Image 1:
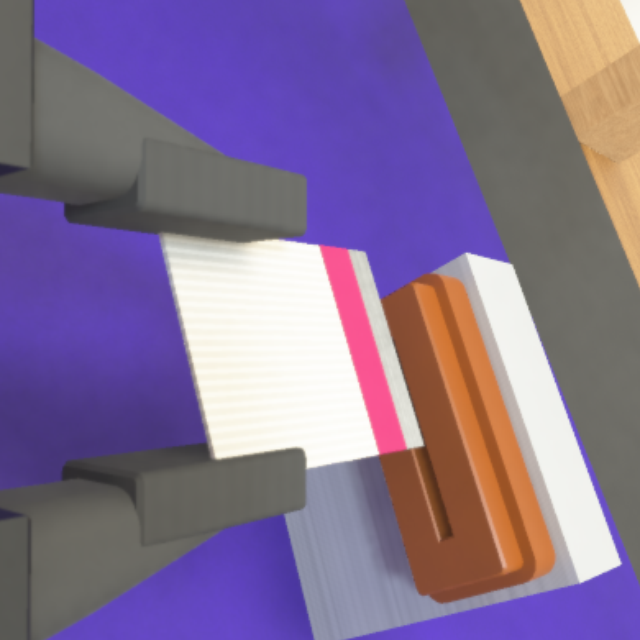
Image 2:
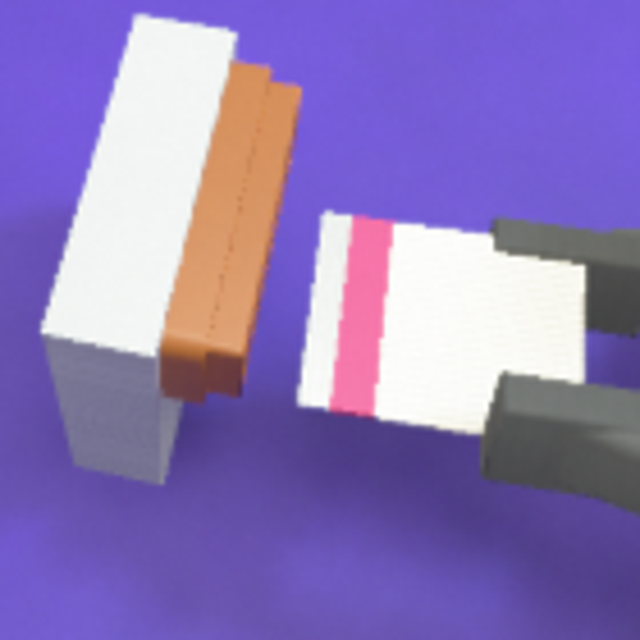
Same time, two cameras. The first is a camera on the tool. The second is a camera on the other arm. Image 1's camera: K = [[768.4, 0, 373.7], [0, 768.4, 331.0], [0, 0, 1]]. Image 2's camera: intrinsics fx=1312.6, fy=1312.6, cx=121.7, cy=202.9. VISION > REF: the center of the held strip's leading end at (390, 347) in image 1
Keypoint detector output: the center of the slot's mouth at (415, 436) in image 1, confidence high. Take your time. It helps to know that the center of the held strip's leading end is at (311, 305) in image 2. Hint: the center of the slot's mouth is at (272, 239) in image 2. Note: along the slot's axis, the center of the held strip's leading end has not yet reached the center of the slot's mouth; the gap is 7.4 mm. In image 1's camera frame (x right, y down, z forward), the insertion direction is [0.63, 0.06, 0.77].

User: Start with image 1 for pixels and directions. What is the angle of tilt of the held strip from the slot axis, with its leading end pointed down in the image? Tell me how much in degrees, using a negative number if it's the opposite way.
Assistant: -3

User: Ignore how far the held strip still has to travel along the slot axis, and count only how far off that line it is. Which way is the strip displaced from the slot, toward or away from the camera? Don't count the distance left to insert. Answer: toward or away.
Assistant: toward

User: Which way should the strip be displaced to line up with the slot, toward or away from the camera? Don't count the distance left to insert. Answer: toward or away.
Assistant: away

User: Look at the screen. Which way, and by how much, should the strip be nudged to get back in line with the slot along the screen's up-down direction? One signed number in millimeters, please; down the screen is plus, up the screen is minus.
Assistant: +13.1 mm

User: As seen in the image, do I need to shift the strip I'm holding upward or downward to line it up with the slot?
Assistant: downward
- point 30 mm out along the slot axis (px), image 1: (267, 447)
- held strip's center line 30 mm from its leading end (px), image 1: (231, 348)

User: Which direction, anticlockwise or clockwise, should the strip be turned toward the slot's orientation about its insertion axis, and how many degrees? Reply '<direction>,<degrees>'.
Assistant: anticlockwise,2

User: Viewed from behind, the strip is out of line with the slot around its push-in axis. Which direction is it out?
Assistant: Clockwise

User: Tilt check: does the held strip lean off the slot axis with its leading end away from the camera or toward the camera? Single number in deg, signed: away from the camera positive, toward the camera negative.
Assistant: +1

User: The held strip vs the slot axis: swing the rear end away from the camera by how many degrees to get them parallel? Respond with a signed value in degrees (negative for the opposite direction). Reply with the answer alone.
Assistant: +1
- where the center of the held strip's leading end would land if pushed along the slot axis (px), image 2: (258, 294)
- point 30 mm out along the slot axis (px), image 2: (480, 280)
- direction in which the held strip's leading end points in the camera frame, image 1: [0.62, 0.01, 0.79]
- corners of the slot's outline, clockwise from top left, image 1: (381, 344), (392, 339), (452, 535), (439, 539)

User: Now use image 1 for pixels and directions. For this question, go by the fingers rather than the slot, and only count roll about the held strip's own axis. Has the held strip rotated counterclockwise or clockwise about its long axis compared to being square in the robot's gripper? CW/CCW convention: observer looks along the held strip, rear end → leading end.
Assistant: counterclockwise
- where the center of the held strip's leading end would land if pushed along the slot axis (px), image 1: (420, 349)
